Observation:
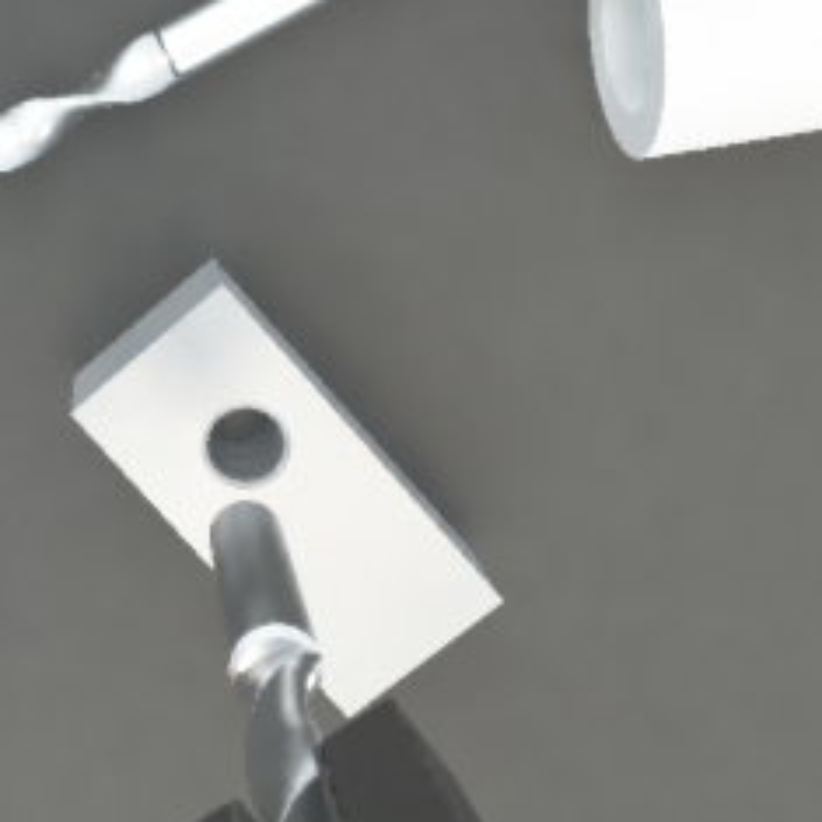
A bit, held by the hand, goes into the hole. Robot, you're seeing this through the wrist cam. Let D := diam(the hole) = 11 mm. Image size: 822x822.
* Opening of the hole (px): (246, 446)
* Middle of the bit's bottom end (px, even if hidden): (245, 533)
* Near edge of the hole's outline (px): (236, 410)
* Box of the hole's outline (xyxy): [207, 409, 285, 483]
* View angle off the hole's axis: 16 degrees
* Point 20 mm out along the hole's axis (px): (258, 487)
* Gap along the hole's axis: 38.7 mm
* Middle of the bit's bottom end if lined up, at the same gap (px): (271, 533)
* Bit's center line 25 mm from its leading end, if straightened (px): (264, 610)

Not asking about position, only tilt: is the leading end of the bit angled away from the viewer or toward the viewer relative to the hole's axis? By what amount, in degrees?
1 degree away
